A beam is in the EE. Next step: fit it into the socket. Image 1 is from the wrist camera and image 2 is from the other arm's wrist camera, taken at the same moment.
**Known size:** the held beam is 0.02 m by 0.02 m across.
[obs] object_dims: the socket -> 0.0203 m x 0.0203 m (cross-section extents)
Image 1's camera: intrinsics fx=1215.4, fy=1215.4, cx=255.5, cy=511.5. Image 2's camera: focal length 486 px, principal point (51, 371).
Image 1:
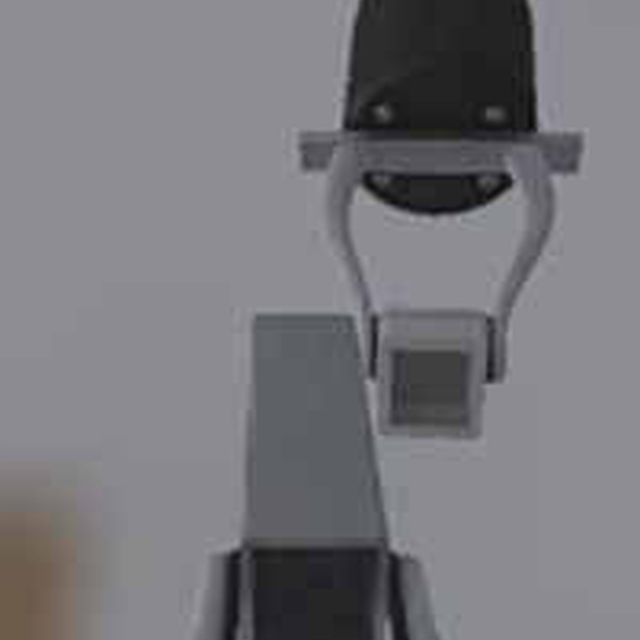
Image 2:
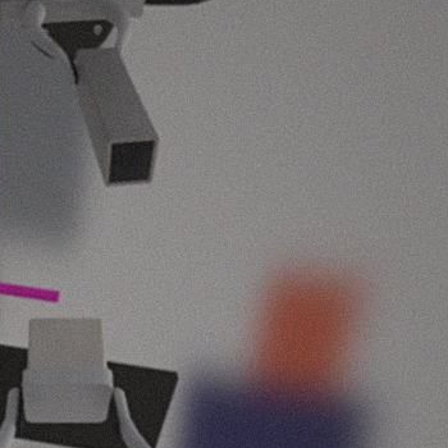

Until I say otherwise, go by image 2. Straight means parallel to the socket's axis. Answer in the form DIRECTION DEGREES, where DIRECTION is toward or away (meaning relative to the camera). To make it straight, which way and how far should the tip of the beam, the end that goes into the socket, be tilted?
away 5
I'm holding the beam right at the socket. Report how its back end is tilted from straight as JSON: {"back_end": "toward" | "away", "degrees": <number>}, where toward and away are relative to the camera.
{"back_end": "away", "degrees": 5}
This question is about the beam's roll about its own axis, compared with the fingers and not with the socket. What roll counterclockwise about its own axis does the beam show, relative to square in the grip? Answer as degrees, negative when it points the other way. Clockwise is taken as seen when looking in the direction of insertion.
0
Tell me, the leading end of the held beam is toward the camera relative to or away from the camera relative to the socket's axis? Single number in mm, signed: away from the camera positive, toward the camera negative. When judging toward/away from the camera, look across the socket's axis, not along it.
-21.9
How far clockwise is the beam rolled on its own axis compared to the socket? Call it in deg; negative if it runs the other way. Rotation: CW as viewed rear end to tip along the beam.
1
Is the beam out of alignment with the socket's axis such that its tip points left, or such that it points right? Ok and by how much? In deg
right, 7°
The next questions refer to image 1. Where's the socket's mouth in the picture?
(431, 389)
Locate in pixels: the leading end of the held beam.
(303, 362)
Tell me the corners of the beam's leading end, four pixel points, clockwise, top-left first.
(252, 313), (356, 314), (352, 409), (252, 408)
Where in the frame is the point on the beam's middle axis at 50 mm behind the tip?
(308, 481)
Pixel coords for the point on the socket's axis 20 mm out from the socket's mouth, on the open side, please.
(431, 414)
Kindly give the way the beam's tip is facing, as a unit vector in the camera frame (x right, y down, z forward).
[0.02, -0.49, 0.87]
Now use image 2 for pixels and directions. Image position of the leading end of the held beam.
(130, 162)
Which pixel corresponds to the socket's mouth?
(65, 339)
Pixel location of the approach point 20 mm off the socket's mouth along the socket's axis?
(64, 297)
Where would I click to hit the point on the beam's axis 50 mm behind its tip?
(108, 103)
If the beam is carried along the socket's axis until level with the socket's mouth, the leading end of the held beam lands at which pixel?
(148, 295)
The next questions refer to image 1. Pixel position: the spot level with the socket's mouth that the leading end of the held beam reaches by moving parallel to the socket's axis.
(328, 286)
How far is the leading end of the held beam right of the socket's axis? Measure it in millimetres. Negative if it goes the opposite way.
-28.8
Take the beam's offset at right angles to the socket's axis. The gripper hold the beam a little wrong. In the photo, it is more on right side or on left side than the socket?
Left side
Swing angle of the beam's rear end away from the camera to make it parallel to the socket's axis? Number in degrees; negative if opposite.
-5
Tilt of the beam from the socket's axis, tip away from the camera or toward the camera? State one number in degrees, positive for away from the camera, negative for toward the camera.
-5
